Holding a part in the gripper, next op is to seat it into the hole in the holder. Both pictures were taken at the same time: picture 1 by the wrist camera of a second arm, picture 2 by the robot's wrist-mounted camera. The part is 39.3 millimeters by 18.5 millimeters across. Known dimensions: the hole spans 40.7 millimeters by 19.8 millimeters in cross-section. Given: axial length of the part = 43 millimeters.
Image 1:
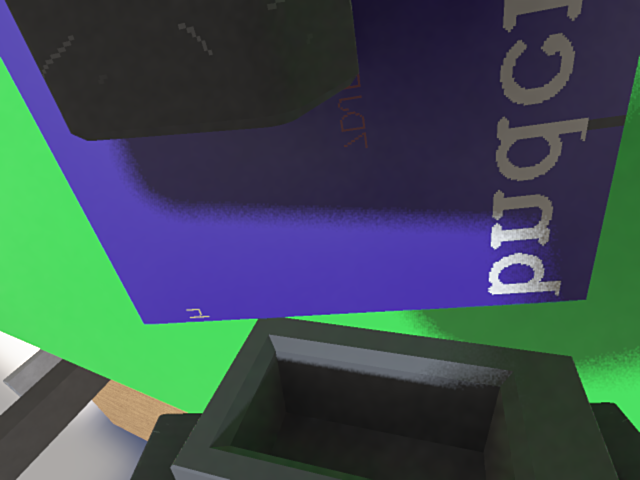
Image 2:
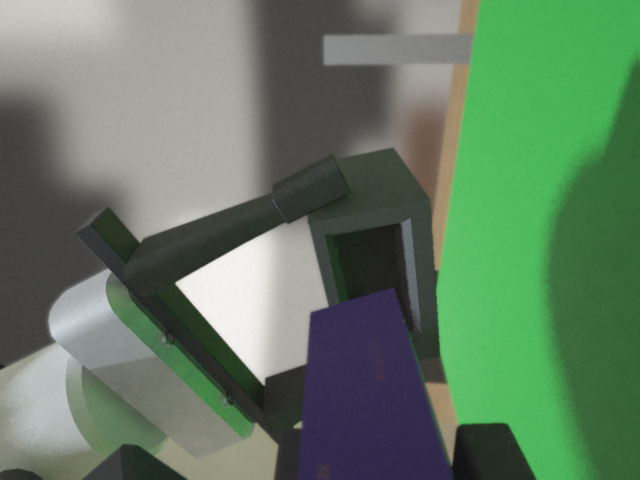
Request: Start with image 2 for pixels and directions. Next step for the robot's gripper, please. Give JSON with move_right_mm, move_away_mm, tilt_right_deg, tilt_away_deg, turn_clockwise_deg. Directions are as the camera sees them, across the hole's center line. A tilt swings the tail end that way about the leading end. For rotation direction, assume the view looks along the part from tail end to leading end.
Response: {"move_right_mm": 4.5, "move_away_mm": 2.2, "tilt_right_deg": 1, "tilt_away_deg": 6, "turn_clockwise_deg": 8}
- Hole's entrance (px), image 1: [371, 406]
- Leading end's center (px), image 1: [347, 261]
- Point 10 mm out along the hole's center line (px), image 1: [371, 362]
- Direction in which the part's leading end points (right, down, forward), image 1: [0.17, 0.85, 0.49]
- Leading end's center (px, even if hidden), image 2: [377, 366]
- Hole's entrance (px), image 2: [377, 290]
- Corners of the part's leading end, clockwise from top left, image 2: [314, 311], [391, 289], [432, 415], [366, 430]
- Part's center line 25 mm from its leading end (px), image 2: [394, 470]
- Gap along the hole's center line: 30.3 mm
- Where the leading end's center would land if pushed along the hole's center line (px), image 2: [361, 288]
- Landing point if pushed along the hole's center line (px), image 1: [353, 430]
